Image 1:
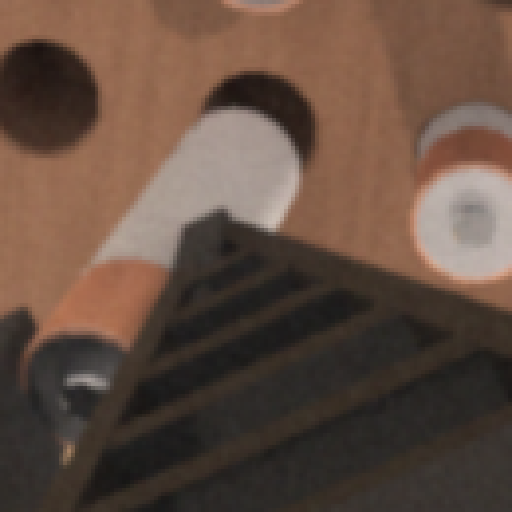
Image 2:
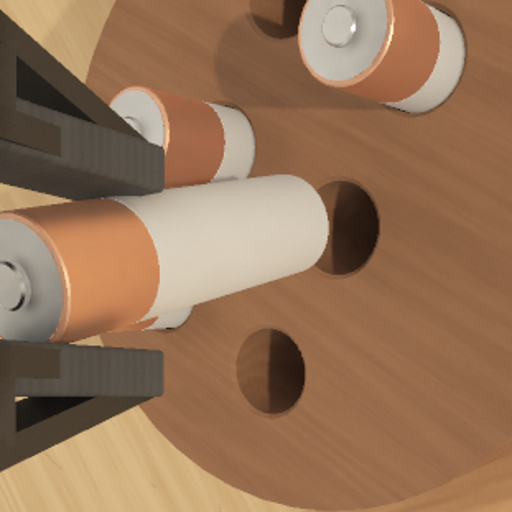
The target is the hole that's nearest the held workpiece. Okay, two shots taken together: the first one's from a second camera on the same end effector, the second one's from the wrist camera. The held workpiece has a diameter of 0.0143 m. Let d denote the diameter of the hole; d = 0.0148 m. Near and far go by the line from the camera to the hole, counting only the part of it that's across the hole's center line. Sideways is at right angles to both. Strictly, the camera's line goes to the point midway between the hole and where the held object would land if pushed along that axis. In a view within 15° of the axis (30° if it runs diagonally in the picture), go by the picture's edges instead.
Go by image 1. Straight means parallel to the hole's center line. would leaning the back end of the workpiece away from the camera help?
no
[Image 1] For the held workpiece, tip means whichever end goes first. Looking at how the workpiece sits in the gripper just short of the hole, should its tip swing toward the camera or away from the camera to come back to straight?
Its tip should swing 8° away from the camera.
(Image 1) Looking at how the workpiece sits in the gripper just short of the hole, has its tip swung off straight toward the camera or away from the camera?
Its tip has swung 8° toward the camera.
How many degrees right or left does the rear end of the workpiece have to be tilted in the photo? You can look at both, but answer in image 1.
5° right.
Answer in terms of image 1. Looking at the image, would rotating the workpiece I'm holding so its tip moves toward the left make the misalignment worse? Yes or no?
No
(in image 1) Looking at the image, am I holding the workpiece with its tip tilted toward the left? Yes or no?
No
